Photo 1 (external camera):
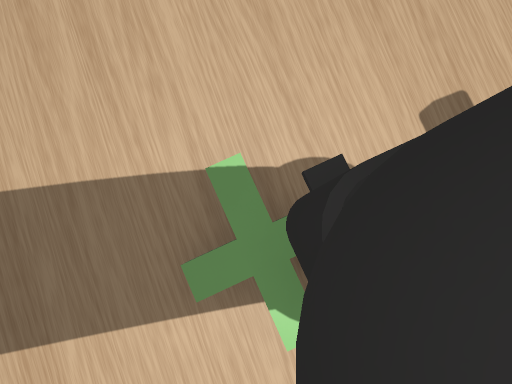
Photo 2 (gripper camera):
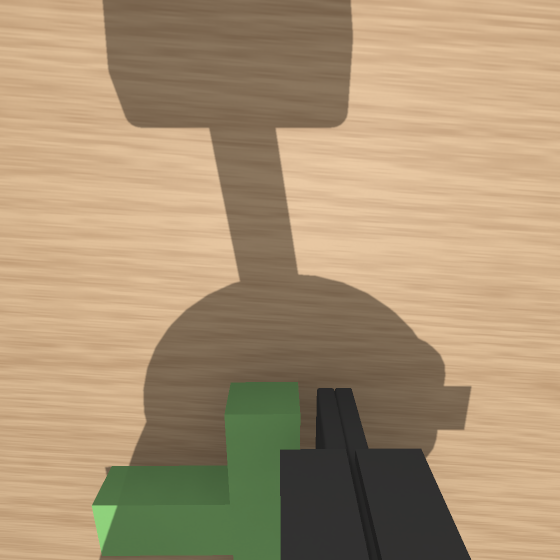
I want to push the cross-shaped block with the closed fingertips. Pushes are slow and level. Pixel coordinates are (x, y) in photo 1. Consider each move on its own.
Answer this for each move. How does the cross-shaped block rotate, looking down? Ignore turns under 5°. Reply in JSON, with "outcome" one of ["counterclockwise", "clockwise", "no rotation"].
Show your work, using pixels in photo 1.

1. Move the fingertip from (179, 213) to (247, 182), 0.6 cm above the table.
Center of mass: (262, 247)
Looking along the push, its line passes 3.7 cm left of the center of mass.
Pushing on the left turns it clockwise.
Answer: {"outcome": "clockwise"}

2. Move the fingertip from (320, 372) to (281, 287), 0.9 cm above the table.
Center of mass: (262, 247)
Looking along the push, its line passes 0.1 cm right of the center of mass.
That leaves almost no lever to turn it.
Answer: {"outcome": "no rotation"}

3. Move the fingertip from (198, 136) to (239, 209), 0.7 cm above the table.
Center of mass: (262, 247)
Looking along the push, its line passes 0.1 cm right of the center of mass.
That leaves almost no lever to turn it.
Answer: {"outcome": "no rotation"}
